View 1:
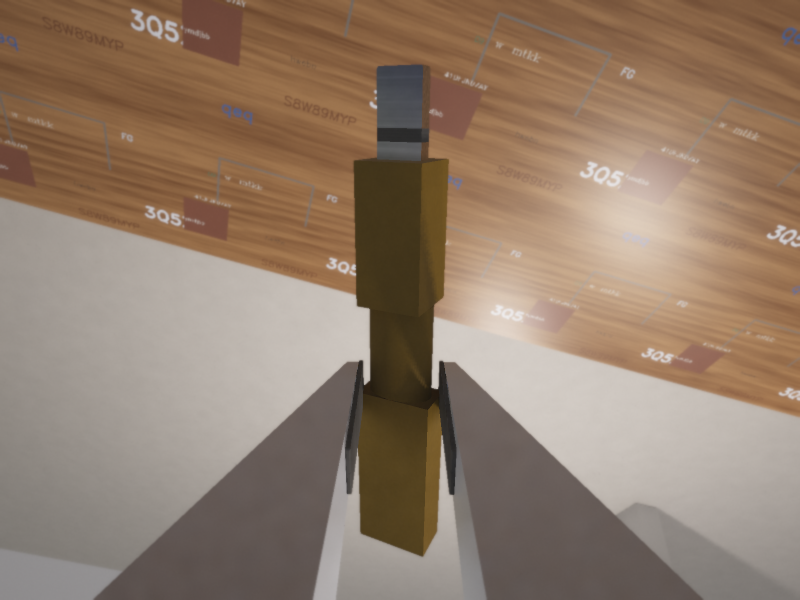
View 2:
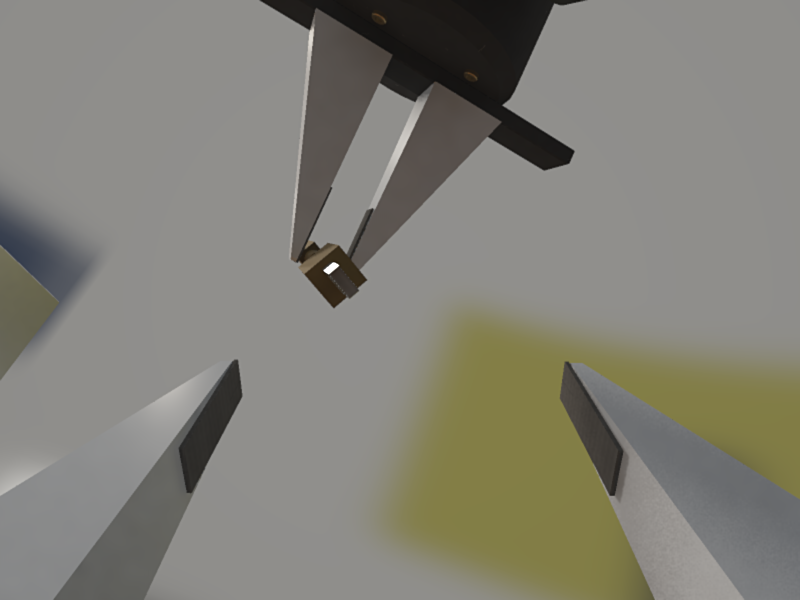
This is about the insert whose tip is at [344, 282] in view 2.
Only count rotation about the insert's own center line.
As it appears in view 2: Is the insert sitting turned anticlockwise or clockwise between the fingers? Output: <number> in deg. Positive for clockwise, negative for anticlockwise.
25
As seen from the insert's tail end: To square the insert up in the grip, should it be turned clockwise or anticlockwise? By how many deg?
clockwise, 25°
